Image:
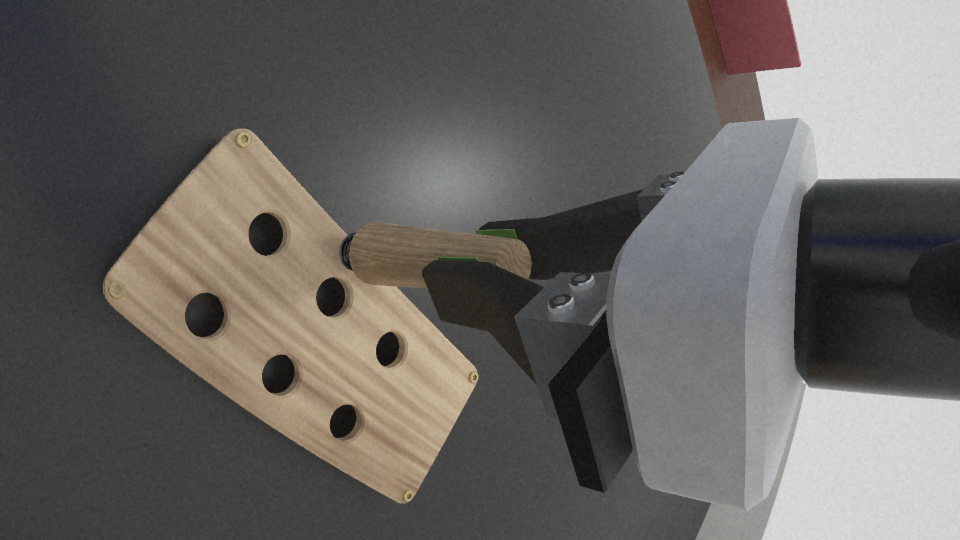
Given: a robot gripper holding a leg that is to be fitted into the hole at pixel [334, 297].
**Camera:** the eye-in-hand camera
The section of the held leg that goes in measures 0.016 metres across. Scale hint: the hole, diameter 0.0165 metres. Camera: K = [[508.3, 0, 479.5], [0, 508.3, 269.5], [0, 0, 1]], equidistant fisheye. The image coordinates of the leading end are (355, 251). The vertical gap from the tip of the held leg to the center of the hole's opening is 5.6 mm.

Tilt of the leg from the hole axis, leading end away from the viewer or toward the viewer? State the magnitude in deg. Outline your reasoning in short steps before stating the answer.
If it were straight, the leg would be seen about 33° from end-on
It's seen about 32° from end-on
Its back end leans 33 - 32 = 1° toward the viewer, so its leading end points away from the viewer
Final answer: 1° away
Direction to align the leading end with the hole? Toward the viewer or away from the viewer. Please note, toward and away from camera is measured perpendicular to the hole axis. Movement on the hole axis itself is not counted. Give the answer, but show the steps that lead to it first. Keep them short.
Leading end at (355, 251), hole at (334, 297)
Gap along the axis ≈ 5.6 mm
Pushed straight in, it lands at (347, 251)
Its miss has a component of 9.9 px away from the viewer
Scale that way ≈ 2.06 px/mm
Offset = 9.9 / 2.06 = 4.8 mm
Final answer: toward
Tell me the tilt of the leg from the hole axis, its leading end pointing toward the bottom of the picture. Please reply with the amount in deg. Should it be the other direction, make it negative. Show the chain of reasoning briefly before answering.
Leading end at (355, 251)
50 mm back along its center line: (435, 258)
If it were straight, that would be at (438, 251)
The difference has a component of 7.3 px toward the bottom of the picture
At about 3.04 px/mm, that's 7.3 / 3.04 = 2.4 mm
Its back end leans asin(2.4 / 50) = 3° that way, so its leading end points toward the top of the picture
Final answer: -3
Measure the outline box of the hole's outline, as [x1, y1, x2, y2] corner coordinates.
[317, 277, 351, 317]
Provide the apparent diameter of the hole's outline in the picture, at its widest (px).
40
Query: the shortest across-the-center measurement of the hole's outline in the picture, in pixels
34
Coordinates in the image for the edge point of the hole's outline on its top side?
(336, 277)
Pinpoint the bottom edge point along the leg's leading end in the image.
(353, 269)
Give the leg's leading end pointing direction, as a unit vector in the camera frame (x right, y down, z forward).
[-0.71, -0.08, 0.70]
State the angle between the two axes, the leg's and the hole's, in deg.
3
